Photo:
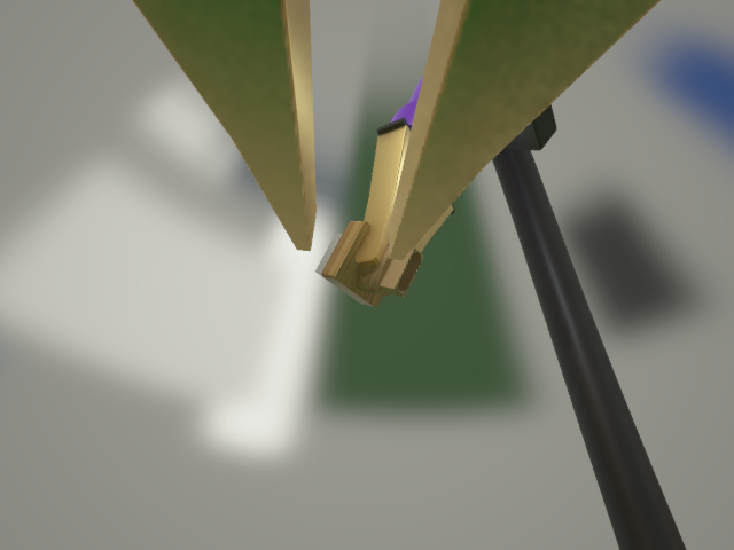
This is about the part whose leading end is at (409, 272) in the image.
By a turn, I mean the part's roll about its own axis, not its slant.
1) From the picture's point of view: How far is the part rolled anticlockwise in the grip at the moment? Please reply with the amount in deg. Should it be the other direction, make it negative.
+12

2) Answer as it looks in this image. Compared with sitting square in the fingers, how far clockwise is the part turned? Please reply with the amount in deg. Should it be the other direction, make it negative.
-12
